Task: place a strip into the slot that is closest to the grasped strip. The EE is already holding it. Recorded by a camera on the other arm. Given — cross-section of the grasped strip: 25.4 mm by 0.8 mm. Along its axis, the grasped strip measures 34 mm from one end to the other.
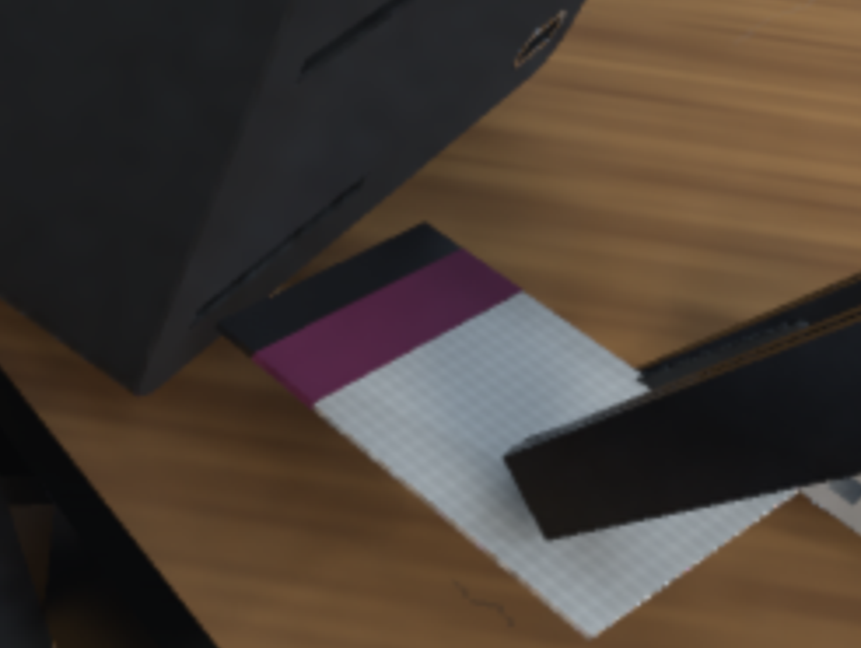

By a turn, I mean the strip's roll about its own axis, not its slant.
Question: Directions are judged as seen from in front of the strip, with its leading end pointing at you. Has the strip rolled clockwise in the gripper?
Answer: Yes

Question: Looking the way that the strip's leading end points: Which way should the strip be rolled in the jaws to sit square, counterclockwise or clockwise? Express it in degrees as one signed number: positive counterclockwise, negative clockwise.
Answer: -25

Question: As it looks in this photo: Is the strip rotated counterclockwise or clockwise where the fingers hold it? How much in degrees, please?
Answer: 25° counterclockwise
